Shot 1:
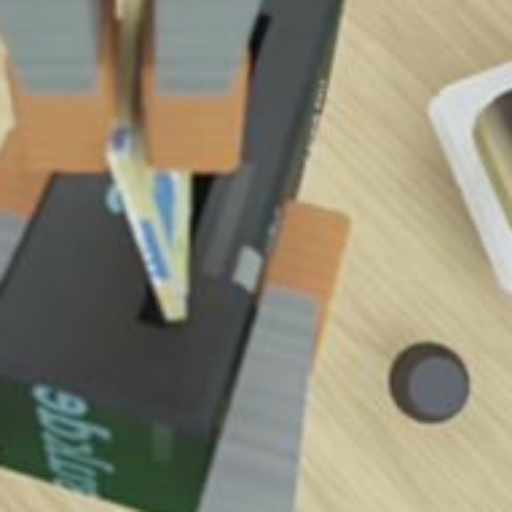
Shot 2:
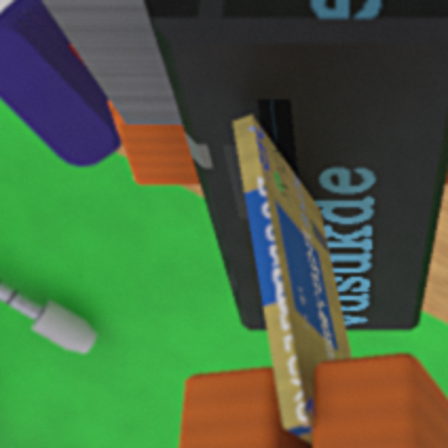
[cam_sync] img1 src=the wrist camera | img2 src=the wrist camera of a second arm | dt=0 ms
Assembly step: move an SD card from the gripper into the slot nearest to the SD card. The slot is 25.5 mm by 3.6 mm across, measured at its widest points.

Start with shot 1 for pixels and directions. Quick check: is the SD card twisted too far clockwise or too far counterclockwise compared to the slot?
counterclockwise
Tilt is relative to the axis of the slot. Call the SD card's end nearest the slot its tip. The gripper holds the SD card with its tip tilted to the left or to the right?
The tip is tilted to the right.
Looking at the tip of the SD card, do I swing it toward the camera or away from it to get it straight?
Away
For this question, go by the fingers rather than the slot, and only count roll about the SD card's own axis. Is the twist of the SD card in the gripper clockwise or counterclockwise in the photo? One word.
clockwise
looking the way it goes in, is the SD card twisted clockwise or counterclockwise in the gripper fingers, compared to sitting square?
clockwise
